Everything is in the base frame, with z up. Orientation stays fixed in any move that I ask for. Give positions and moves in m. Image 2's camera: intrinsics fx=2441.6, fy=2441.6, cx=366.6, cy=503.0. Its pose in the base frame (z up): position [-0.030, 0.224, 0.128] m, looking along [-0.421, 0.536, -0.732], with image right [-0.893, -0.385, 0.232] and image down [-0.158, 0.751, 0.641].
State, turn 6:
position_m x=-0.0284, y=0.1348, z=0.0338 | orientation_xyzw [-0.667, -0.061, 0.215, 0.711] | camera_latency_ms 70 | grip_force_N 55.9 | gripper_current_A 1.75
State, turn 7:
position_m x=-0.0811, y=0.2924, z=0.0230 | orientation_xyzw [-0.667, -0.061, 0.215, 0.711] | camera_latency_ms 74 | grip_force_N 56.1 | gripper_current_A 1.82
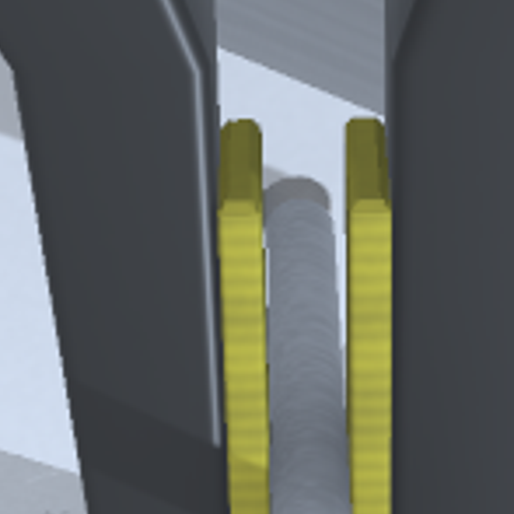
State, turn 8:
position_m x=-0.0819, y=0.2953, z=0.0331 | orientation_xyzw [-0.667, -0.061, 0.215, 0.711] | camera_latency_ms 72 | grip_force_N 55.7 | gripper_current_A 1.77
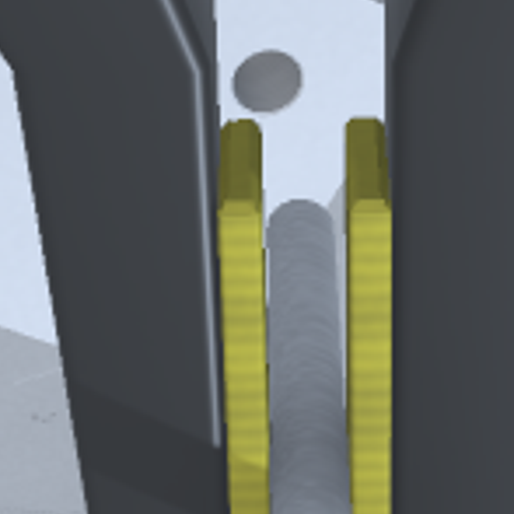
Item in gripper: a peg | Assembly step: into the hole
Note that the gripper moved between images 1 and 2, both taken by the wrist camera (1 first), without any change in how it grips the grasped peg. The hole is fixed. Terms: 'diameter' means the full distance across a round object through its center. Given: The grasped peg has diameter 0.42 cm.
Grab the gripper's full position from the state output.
x=-0.0819, y=0.2953, z=0.0331
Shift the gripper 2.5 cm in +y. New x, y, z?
x=-0.0819, y=0.3203, z=0.0331
